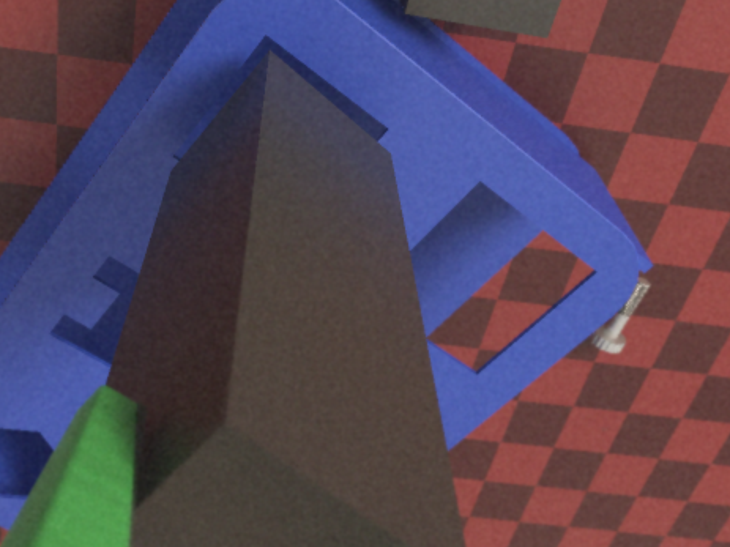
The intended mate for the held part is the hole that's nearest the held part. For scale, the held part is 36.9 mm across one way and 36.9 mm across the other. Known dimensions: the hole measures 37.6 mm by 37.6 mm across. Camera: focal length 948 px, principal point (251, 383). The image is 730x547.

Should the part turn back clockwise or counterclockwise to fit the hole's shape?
counterclockwise
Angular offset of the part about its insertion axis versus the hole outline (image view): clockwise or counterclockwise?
clockwise
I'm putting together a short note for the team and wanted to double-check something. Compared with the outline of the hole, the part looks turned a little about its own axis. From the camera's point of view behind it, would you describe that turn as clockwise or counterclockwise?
Clockwise
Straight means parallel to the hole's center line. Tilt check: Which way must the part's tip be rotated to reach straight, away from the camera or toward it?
The tip must be rotated 5° toward the camera.
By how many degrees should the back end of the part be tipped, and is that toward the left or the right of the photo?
3°, toward the right.
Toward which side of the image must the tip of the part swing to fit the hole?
Left
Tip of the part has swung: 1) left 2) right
2
